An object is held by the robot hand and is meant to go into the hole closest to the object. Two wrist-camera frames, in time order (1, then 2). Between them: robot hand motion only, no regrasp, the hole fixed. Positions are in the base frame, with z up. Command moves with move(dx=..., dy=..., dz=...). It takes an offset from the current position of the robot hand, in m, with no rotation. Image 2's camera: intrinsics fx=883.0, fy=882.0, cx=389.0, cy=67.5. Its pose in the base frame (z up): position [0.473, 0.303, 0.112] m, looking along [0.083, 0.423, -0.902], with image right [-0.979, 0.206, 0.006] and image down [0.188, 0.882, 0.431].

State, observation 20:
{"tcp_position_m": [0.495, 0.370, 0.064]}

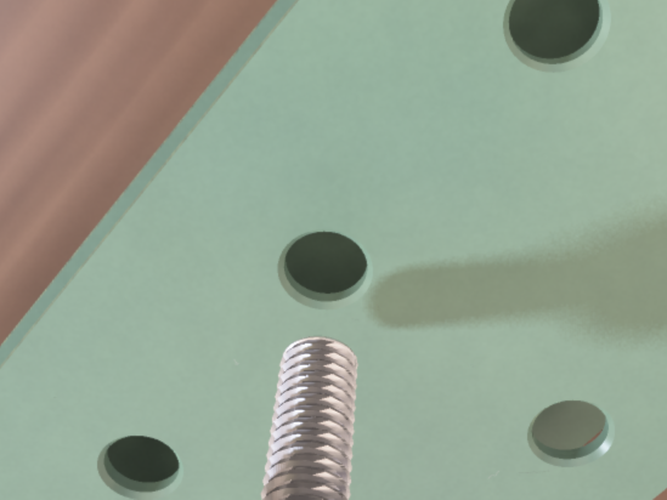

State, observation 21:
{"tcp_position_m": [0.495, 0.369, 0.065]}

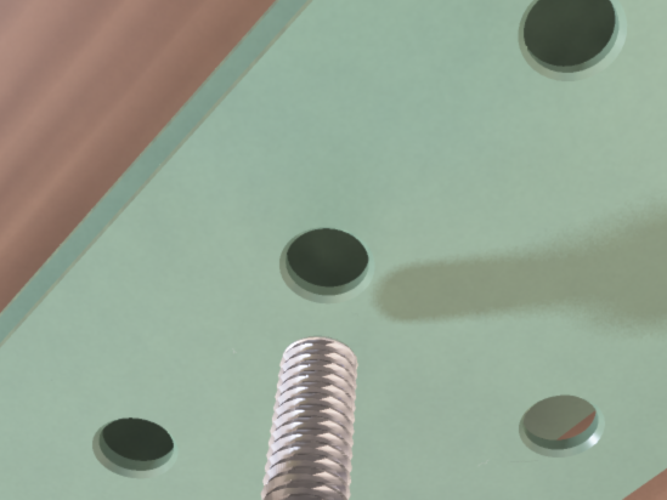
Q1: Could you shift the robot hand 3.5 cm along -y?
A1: move(dx=0.000, dy=-0.035, dz=0.000)
